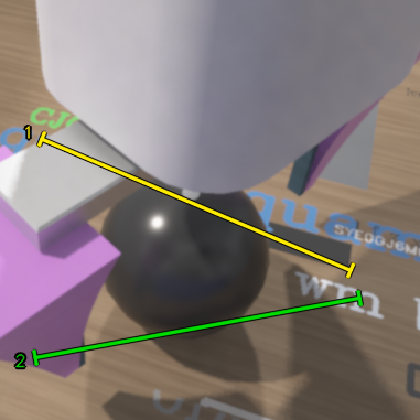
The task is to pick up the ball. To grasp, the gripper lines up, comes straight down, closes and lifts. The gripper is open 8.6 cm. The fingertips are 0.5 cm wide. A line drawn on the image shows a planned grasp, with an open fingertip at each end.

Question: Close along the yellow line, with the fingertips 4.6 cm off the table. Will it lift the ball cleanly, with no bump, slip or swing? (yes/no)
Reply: no
